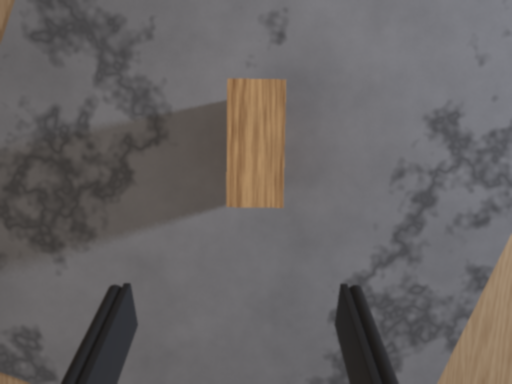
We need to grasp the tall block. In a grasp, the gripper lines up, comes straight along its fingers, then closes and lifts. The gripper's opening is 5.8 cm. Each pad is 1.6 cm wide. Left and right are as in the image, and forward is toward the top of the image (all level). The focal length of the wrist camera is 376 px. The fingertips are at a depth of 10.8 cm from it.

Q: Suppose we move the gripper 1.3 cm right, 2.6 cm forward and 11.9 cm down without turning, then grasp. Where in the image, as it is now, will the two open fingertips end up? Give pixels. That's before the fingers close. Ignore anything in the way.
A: (216, 179) and (313, 179)

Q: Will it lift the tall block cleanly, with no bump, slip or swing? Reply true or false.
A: true
